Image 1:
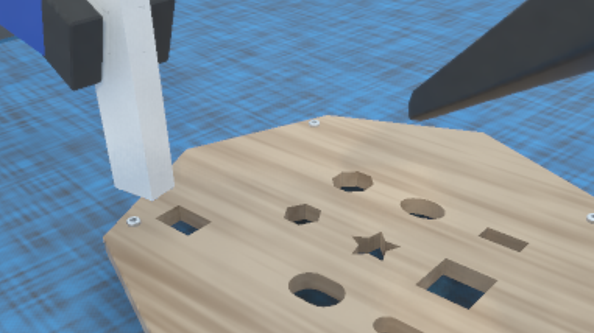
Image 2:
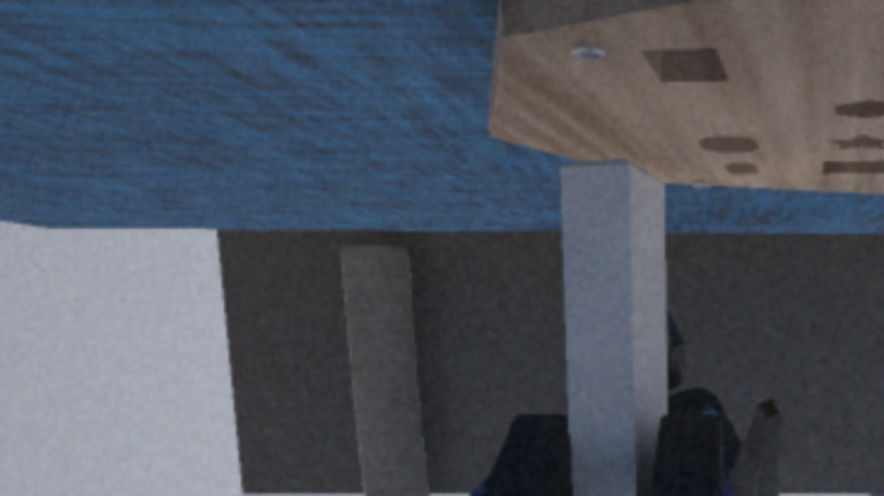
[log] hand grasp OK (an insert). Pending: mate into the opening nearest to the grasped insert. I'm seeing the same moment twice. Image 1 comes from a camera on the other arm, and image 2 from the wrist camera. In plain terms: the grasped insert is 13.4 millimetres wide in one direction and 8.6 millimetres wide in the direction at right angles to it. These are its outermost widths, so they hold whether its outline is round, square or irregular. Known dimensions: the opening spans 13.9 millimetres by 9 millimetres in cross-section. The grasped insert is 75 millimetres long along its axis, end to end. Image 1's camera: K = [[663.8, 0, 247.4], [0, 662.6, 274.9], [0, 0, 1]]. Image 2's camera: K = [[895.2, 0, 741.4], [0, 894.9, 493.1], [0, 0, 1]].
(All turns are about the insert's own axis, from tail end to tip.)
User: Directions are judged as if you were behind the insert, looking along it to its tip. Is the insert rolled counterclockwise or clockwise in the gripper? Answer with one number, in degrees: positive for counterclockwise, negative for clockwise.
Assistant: 14.0
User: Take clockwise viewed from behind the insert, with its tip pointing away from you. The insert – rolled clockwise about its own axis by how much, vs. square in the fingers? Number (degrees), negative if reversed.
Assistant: -14.0
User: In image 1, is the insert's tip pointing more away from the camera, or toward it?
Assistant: away
